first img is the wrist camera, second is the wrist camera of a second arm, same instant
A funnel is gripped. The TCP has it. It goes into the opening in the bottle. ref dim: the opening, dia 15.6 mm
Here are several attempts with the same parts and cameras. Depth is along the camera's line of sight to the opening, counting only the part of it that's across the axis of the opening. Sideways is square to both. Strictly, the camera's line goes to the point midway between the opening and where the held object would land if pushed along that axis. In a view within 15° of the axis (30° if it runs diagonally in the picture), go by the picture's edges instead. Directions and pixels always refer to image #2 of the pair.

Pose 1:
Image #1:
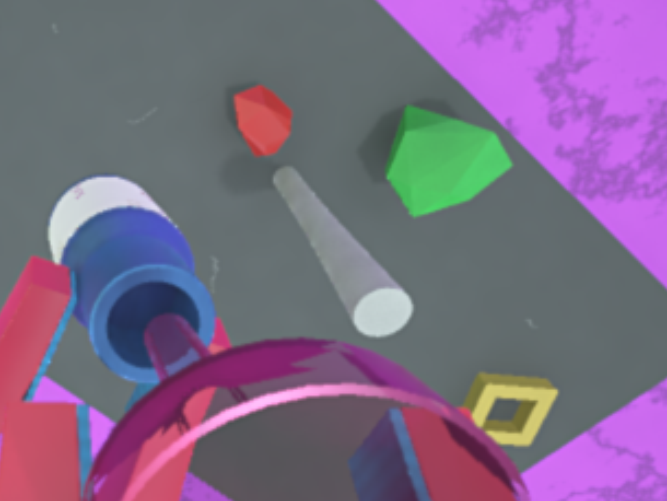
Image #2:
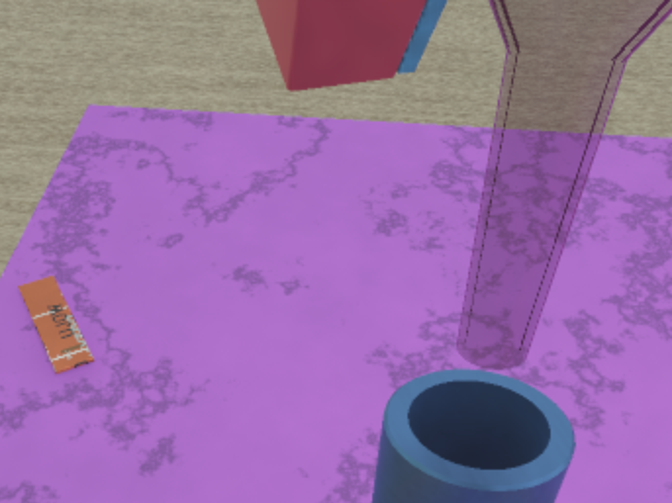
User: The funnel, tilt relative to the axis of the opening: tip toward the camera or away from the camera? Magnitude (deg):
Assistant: 0 degrees

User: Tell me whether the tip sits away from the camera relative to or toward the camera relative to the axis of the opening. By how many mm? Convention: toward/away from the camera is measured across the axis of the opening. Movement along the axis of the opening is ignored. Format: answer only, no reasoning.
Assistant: Away, 1.5 mm
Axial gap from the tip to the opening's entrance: 8.6 mm

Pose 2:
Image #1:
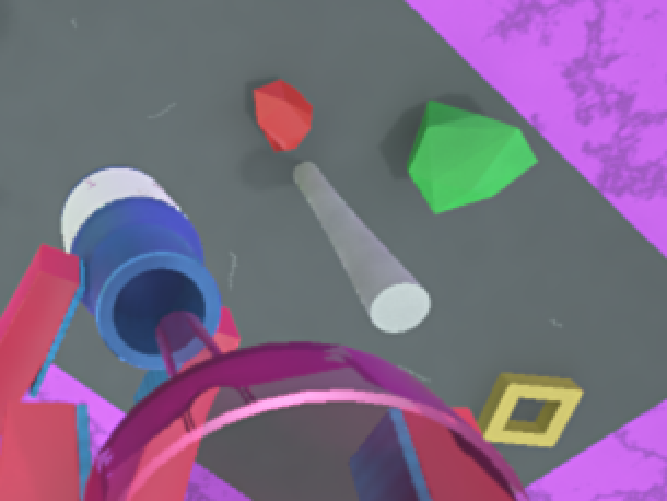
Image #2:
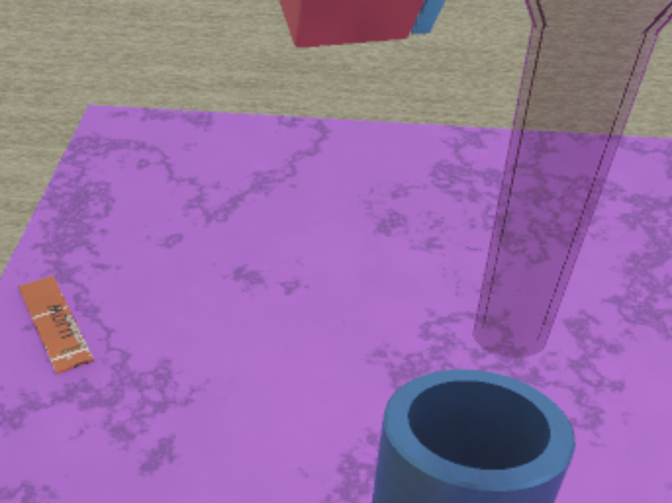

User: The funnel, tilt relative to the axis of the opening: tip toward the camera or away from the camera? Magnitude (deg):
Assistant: 0 degrees

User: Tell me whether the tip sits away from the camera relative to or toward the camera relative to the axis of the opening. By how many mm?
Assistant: Away, 1.3 mm
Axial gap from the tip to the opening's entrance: 10.6 mm

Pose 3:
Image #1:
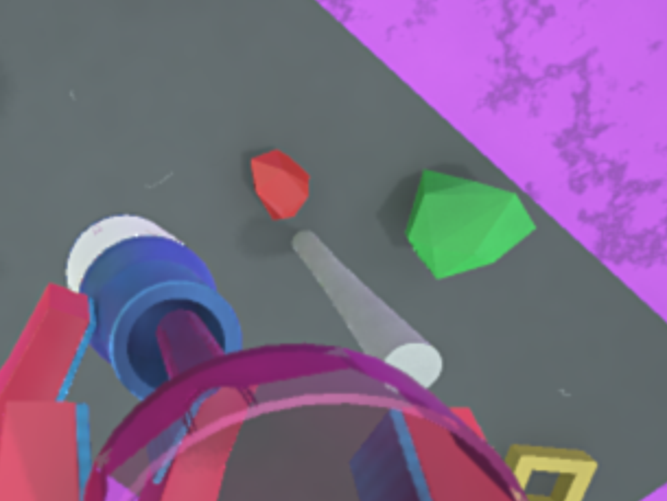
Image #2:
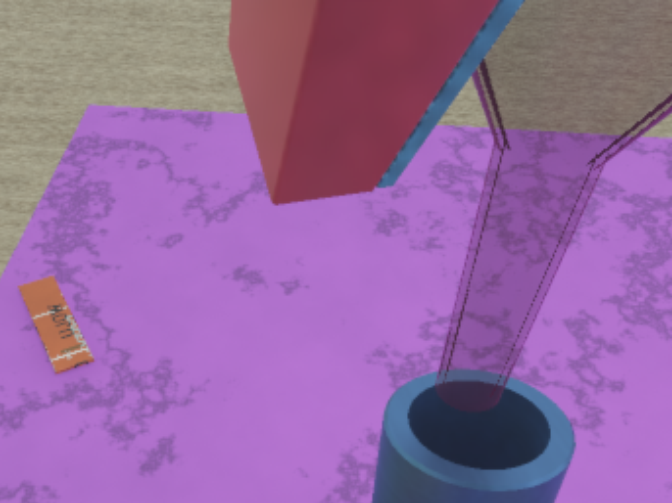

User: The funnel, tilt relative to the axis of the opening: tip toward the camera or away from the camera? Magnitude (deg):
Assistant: Away, 6 degrees

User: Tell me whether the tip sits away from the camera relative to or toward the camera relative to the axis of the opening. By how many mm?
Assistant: Away, 2.3 mm
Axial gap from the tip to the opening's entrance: 2.5 mm

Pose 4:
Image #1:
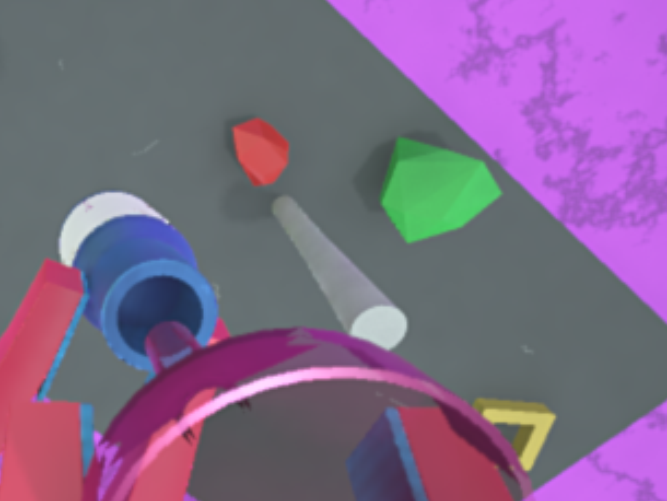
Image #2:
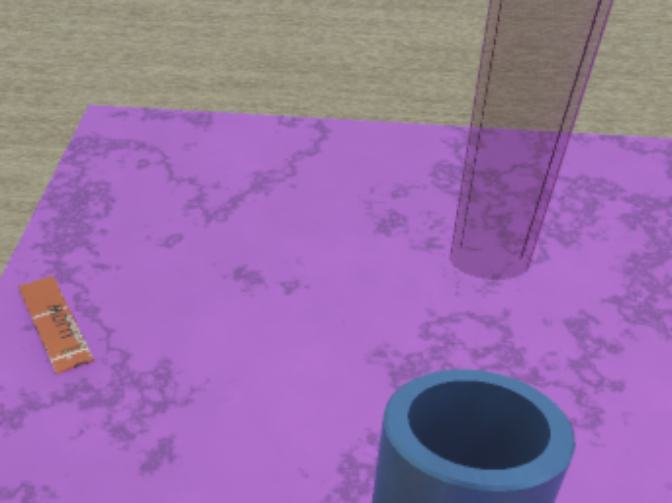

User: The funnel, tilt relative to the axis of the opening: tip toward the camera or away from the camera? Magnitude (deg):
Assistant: 0 degrees
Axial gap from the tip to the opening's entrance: 19.4 mm
